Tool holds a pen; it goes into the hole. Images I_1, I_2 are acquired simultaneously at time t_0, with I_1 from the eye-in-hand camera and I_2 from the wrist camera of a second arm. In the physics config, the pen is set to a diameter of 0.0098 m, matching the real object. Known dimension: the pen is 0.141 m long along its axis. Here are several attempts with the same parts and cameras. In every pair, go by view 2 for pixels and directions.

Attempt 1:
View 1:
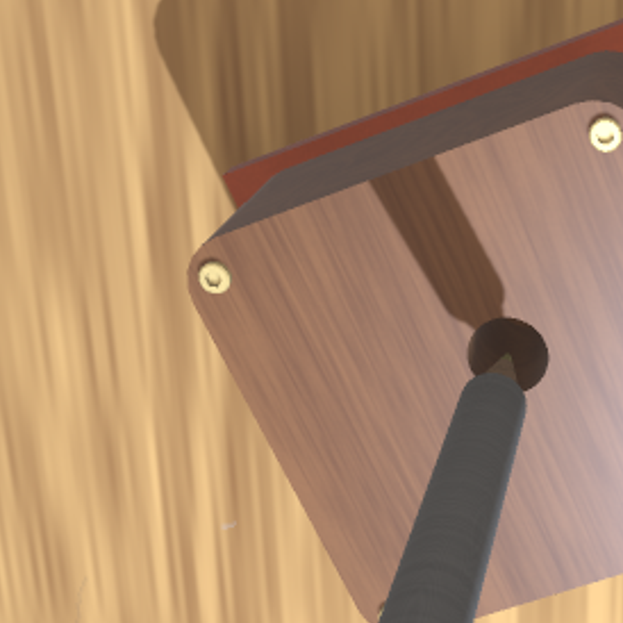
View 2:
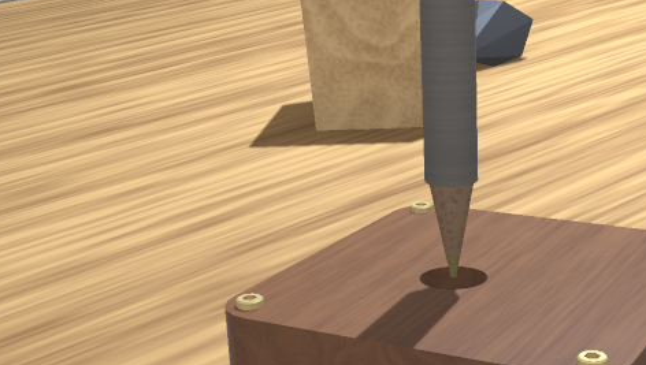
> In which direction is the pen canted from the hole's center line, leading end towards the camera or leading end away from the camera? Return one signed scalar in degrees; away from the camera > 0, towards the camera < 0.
0

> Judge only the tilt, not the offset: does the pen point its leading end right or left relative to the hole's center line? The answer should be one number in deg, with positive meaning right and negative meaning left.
0

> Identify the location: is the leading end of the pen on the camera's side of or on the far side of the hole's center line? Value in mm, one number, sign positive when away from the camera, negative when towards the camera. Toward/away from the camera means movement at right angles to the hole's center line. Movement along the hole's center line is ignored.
0.0

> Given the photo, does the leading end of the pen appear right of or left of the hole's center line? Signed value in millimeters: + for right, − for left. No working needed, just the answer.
0.0

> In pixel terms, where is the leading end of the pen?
(453, 276)

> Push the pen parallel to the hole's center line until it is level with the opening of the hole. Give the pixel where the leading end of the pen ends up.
(453, 277)

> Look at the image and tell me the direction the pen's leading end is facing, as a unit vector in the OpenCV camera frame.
[0.01, 0.95, 0.30]

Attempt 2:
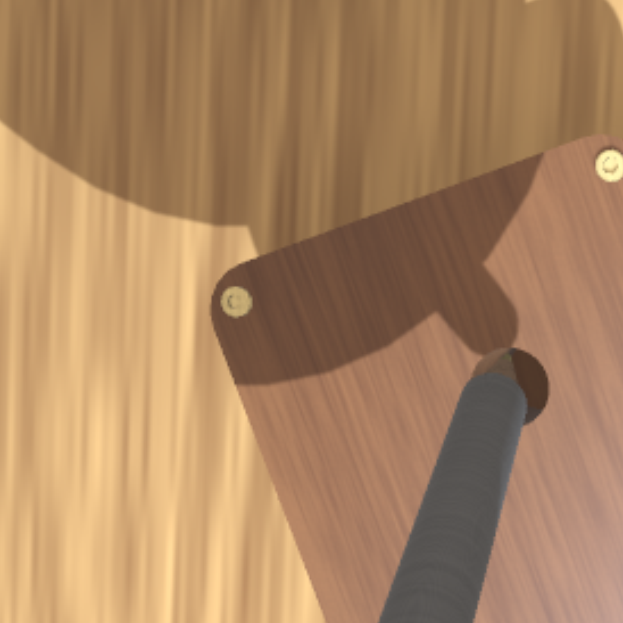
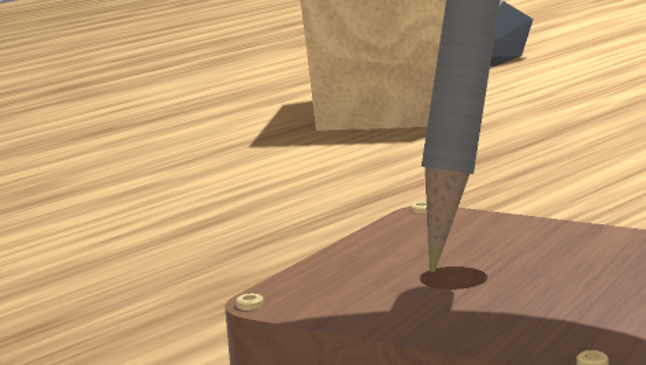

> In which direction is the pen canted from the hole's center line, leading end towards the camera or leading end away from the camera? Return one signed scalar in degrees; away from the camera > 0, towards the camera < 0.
-15

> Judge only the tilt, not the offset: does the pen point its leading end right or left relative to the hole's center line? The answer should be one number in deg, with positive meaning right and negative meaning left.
-10

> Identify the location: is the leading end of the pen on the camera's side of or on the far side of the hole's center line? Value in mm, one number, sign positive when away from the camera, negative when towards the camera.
-3.3

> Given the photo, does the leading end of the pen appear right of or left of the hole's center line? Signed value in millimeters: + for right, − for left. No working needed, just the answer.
-3.9

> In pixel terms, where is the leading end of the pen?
(432, 271)

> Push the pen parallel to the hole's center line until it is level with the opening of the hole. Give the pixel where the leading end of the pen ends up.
(432, 284)

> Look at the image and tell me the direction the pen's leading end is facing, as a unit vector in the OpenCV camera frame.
[-0.15, 0.99, 0.03]

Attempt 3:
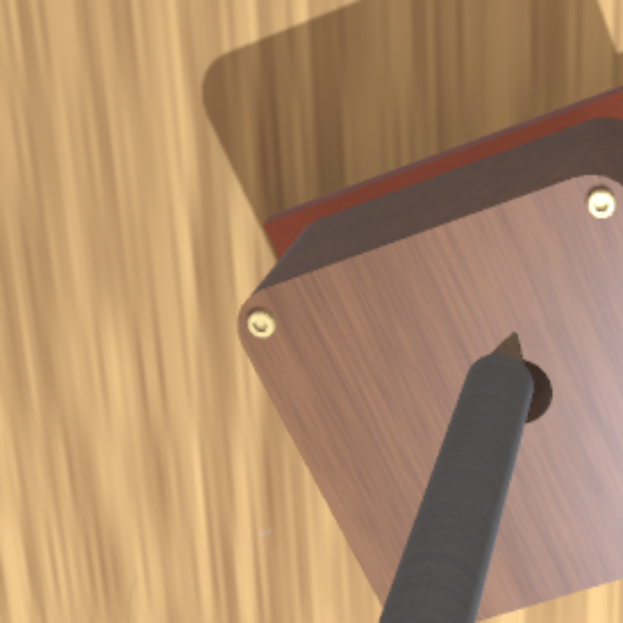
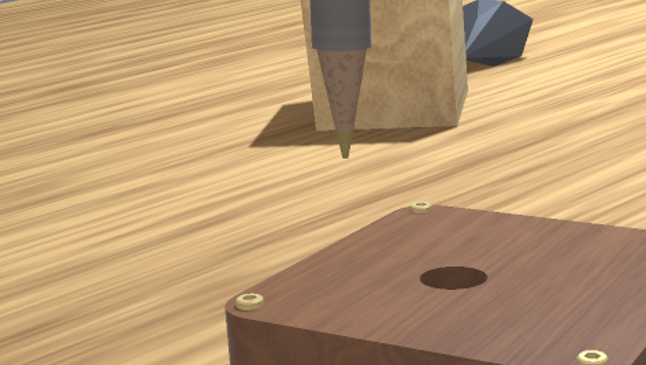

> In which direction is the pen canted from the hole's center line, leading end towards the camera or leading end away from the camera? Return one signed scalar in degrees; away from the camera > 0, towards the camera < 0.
0

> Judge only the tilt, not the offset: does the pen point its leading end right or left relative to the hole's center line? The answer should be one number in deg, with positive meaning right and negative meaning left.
-1

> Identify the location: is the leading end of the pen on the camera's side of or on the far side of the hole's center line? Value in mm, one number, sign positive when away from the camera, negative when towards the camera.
-11.1

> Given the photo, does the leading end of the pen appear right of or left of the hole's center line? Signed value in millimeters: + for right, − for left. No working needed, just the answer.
-18.5

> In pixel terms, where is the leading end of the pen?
(345, 157)

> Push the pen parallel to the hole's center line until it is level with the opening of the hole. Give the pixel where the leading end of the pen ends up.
(352, 302)

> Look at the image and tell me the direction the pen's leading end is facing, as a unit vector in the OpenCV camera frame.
[0.00, 0.95, 0.30]

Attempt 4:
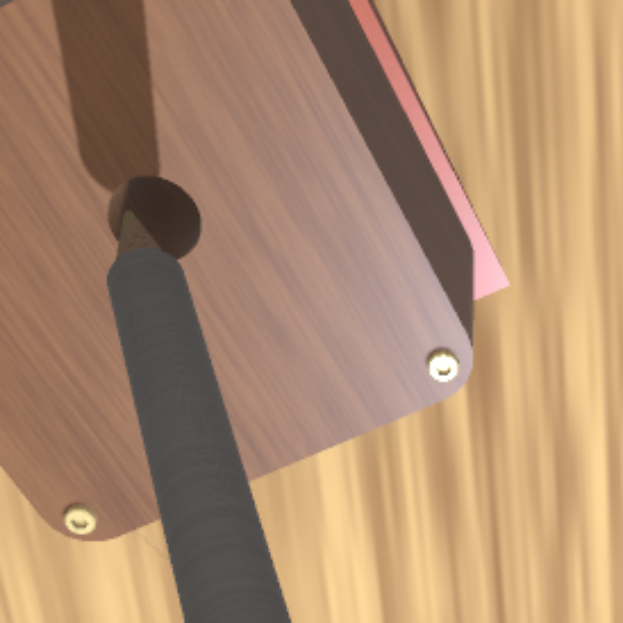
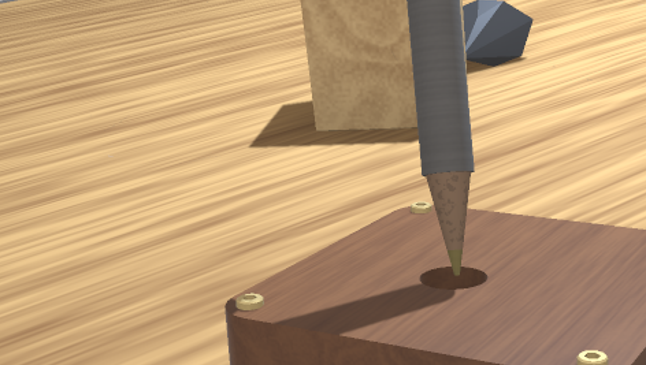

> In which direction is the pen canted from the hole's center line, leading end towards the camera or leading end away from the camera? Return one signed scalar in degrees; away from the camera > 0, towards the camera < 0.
-19

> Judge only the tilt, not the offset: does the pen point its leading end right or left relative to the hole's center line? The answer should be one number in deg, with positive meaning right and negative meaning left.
4

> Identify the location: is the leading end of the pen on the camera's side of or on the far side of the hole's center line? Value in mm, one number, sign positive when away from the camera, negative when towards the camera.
-3.4

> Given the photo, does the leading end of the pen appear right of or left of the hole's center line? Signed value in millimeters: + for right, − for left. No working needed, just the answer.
0.7

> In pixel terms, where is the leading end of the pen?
(457, 275)

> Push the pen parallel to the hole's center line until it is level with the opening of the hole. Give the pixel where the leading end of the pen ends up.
(457, 283)

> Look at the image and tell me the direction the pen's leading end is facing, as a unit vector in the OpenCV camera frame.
[0.09, 1.00, -0.02]

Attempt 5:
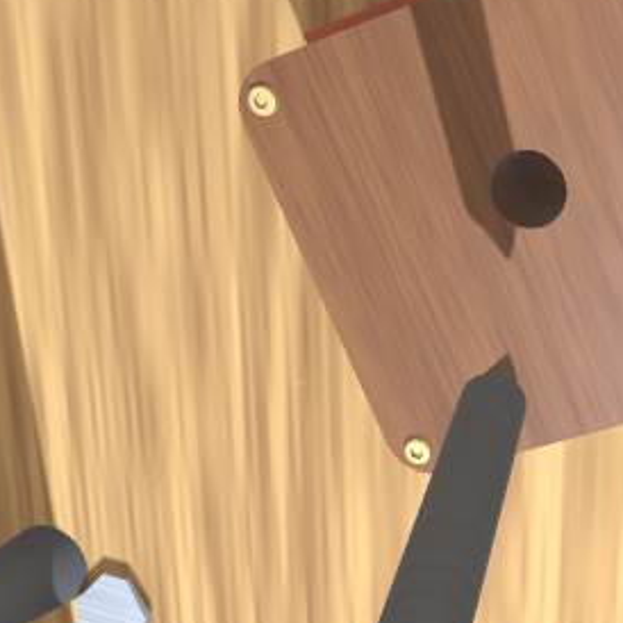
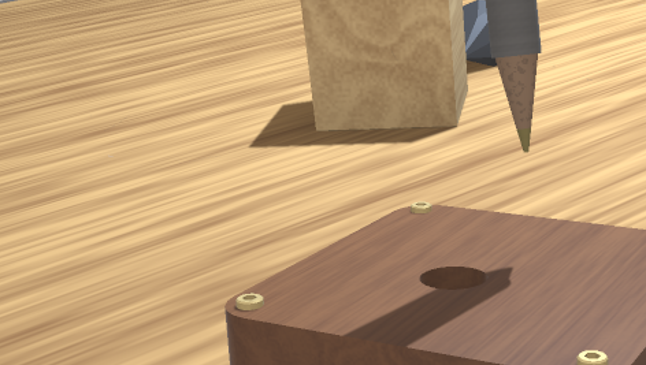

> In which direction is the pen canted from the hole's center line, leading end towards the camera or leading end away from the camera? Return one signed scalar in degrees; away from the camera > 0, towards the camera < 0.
-8

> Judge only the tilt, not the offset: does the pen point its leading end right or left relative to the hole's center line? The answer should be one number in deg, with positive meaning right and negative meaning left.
5

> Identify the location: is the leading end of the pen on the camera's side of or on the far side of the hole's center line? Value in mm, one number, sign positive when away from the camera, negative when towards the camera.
16.2

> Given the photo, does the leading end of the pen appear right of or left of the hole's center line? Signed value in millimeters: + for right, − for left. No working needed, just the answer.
14.2

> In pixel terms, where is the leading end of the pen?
(526, 152)

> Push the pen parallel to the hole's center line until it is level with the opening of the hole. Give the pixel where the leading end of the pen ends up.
(526, 249)

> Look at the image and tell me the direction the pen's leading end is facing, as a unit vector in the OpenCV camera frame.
[0.11, 0.98, 0.17]
